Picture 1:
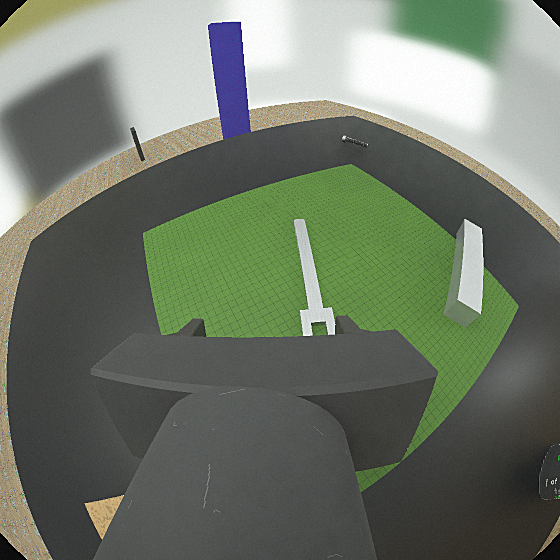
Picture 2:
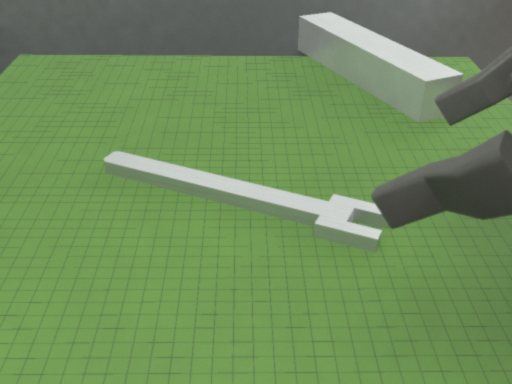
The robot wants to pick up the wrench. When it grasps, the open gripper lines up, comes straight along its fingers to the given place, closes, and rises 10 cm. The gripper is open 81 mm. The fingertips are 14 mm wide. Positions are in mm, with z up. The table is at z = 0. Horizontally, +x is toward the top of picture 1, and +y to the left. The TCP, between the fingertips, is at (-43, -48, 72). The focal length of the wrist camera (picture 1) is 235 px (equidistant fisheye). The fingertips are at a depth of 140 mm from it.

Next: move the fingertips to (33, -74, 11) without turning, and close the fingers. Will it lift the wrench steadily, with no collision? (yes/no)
yes

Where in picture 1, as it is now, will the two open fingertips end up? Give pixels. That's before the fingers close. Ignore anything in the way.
(260, 286) and (340, 284)

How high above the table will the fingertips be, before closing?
11 mm

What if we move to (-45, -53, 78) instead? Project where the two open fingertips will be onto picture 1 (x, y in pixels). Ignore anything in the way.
(209, 327) and (345, 324)

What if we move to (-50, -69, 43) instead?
(245, 355) and (357, 350)

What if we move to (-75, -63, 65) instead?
(226, 382) and (362, 377)

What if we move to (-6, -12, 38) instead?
(184, 305) and (278, 304)

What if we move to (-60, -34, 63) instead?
(186, 357) and (313, 358)

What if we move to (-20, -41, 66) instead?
(203, 303) and (318, 300)

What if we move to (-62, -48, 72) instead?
(200, 357) and (338, 355)
